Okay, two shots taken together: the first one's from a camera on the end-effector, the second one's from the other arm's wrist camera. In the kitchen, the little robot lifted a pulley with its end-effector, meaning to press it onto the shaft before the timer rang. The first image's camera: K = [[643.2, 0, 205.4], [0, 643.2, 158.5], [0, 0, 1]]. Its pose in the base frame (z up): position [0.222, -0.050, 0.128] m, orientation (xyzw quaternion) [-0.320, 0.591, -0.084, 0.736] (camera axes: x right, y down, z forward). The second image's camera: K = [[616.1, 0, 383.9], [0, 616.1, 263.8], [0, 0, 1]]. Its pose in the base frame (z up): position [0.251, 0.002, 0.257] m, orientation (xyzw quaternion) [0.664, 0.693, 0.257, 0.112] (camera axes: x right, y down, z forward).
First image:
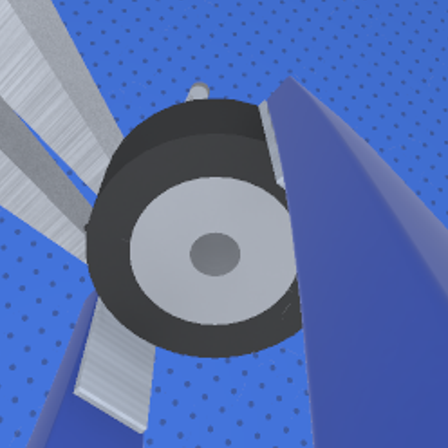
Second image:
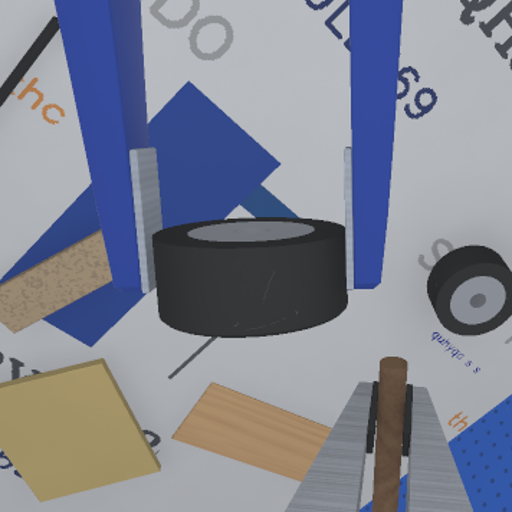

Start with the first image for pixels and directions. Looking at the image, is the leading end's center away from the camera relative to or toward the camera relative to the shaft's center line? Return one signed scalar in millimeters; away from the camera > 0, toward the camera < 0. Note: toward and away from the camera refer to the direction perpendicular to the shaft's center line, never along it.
-30.5
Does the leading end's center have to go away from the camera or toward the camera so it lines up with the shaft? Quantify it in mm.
Away, 30.5 mm
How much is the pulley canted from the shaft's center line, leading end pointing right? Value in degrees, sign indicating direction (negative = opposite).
-6.0
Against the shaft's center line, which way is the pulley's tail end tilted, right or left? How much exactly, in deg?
Right, 6.0°
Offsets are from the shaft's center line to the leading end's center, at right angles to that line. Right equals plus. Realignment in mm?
-13.0 mm
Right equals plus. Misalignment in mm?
13.0 mm
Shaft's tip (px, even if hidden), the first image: (125, 274)
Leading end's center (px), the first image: (213, 203)
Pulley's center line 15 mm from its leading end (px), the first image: (214, 243)
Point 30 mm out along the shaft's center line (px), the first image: (89, 361)
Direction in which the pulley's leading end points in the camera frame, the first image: [0.00, -0.39, 0.92]
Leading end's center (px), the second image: (256, 308)
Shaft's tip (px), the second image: (393, 362)
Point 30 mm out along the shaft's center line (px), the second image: (401, 244)
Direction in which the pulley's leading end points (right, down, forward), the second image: [0.00, 0.98, 0.22]
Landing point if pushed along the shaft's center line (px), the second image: (256, 358)
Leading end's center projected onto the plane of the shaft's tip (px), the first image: (219, 177)
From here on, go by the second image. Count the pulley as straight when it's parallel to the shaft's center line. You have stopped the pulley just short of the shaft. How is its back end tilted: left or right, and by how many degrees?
Left, 2.7°
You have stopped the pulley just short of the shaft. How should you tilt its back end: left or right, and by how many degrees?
Right, 2.7°
